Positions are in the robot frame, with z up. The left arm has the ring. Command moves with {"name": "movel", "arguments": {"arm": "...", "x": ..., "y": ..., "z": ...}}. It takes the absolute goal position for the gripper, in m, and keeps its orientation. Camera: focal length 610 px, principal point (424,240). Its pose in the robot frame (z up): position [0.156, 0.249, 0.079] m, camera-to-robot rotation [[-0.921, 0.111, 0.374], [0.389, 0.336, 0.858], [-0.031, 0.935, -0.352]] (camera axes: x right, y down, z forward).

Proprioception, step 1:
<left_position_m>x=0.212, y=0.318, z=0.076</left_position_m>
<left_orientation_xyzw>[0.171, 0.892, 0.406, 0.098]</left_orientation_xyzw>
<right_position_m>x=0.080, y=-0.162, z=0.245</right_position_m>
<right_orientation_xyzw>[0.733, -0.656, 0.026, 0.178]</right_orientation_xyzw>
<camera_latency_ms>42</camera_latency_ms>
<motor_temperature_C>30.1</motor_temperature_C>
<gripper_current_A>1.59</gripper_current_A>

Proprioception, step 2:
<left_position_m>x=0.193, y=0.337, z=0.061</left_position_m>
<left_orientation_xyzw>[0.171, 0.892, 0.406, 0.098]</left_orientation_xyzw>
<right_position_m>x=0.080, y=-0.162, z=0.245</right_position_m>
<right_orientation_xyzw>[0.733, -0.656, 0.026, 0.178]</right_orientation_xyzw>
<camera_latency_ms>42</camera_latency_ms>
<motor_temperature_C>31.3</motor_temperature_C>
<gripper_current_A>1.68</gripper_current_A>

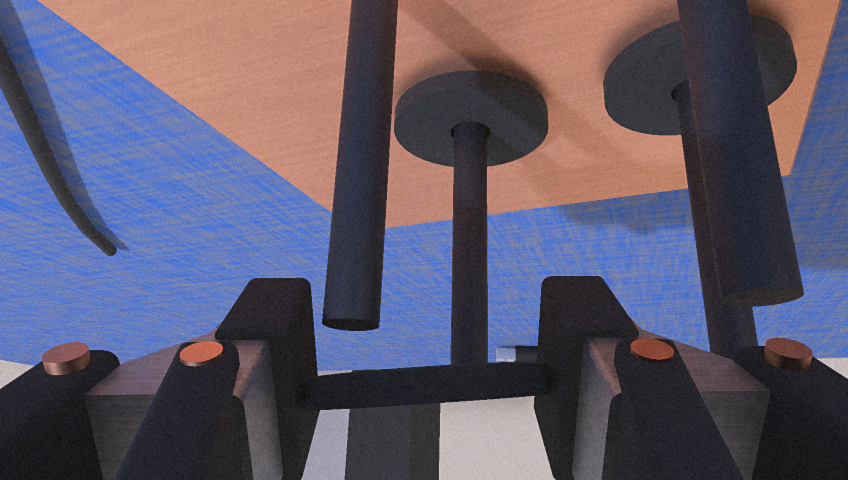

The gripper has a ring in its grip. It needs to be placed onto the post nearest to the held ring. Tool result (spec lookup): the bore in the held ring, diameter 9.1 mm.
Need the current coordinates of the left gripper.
x=0.193, y=0.337, z=0.061
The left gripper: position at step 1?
x=0.212, y=0.318, z=0.076
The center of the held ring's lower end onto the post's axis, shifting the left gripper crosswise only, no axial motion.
{"name": "movel", "arguments": {"arm": "left", "x": 0.197, "y": 0.321, "z": 0.061}}
